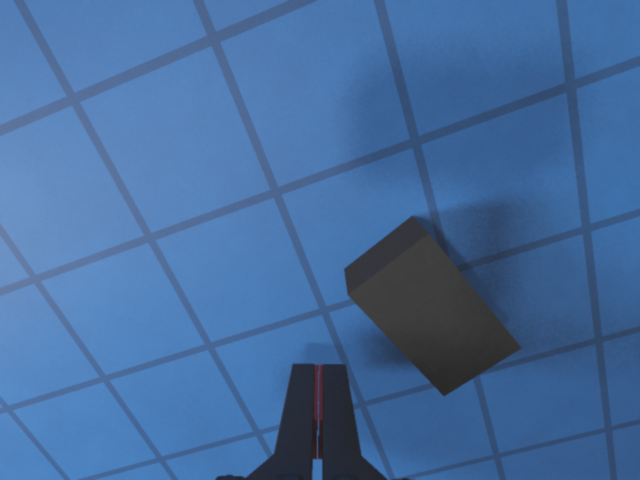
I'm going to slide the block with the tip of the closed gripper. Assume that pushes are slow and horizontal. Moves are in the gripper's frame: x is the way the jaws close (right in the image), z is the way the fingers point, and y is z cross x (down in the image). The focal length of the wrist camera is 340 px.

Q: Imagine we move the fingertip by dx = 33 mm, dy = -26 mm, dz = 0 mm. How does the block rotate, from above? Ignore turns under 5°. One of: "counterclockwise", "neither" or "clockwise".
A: neither

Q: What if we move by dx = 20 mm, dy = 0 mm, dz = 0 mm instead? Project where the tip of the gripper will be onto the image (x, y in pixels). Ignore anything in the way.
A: [372, 383]

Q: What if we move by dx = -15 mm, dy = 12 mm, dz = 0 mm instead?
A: [280, 405]
